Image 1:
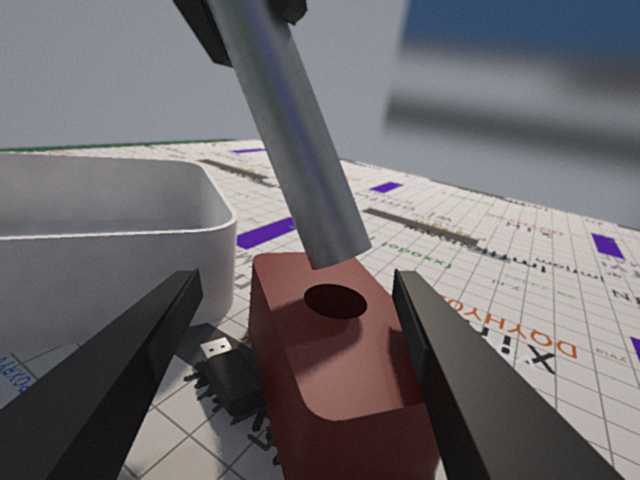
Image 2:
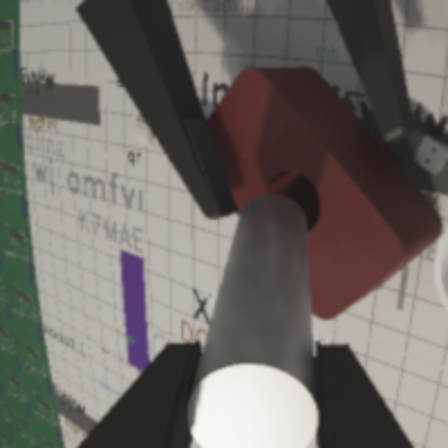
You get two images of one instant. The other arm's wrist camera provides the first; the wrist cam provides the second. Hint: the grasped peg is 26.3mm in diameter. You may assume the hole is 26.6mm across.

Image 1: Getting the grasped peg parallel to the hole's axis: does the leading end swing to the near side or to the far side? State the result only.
far side
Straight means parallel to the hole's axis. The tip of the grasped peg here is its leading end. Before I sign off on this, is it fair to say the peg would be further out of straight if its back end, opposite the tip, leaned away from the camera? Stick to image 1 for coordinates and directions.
Yes
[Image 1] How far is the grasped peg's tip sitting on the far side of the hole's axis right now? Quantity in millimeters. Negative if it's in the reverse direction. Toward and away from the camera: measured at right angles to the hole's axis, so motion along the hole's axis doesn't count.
5.9
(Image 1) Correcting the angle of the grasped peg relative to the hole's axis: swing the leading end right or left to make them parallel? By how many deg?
31 deg left
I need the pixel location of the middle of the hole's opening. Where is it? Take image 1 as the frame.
(335, 300)
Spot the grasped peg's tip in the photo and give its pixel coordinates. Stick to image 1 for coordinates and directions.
(342, 257)
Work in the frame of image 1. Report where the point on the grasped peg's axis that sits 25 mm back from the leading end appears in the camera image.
(319, 200)
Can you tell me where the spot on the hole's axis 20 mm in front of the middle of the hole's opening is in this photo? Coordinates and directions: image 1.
(343, 256)
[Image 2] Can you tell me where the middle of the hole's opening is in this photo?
(292, 203)
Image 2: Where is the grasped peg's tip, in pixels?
(272, 227)
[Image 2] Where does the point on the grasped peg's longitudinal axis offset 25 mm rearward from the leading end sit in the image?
(269, 252)
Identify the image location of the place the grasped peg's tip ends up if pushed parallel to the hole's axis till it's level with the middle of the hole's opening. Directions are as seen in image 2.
(297, 217)
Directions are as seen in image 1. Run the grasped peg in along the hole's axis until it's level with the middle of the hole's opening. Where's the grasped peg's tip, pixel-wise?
(335, 292)
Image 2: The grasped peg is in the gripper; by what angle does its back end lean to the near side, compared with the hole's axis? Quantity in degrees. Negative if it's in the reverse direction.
31
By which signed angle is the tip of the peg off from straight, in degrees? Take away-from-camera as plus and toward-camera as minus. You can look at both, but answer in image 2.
+31°
